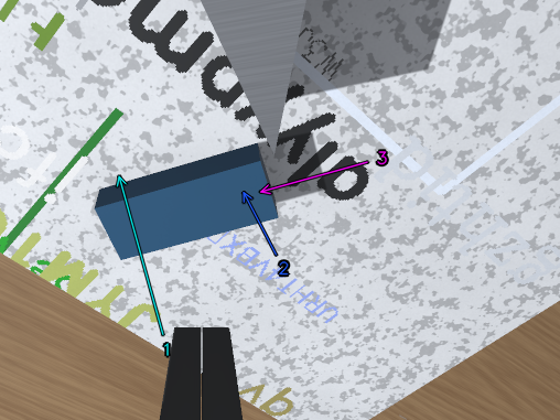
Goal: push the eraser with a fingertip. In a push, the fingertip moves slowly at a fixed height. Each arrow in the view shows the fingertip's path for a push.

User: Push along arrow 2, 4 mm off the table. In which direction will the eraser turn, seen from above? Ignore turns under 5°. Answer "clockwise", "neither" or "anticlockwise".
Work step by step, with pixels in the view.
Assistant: The push goes from (276, 254) to (243, 192).
In the view, it goes mostly up.
The center of mass is at (187, 203).
The push's line passes right of the center of mass.
Pushing up, right of the center of mass, turns it counterclockwise.
Answer: anticlockwise
